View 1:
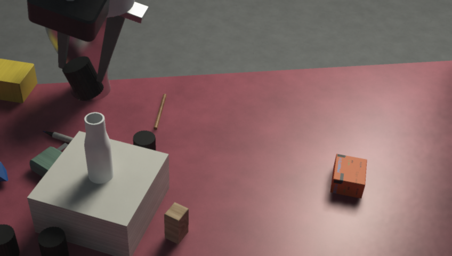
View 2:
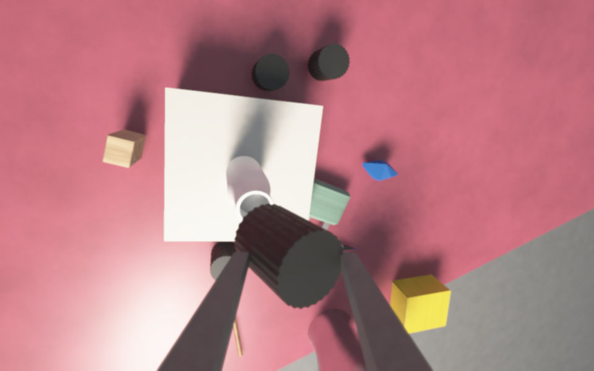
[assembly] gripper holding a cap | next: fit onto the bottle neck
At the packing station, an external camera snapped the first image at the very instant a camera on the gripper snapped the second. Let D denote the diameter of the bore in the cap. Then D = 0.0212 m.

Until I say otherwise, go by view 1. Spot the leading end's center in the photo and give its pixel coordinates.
(90, 92)
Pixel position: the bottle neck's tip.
(94, 118)
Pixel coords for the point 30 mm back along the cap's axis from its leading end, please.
(76, 65)
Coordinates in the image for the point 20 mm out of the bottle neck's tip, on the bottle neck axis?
(92, 102)
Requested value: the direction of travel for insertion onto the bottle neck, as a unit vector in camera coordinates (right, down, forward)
[-0.05, 0.76, 0.65]
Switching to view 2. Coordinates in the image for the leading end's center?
(265, 235)
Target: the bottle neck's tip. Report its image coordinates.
(255, 208)
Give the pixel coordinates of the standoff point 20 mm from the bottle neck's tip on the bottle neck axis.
(260, 224)
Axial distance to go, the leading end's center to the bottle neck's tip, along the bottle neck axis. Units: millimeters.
32.0 mm
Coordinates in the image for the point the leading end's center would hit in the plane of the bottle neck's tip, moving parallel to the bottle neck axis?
(256, 208)
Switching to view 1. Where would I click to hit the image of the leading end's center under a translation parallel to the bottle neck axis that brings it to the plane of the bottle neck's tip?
(93, 118)
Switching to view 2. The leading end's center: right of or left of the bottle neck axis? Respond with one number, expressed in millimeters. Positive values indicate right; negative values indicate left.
+0.4
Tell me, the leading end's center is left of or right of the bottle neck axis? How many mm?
Right, 0.4 mm
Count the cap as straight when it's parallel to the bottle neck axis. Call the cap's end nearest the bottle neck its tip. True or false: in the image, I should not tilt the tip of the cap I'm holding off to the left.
True
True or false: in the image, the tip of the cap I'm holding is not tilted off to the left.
False
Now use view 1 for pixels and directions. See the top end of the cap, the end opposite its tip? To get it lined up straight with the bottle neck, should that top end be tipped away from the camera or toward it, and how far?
Toward the camera, 8 degrees.
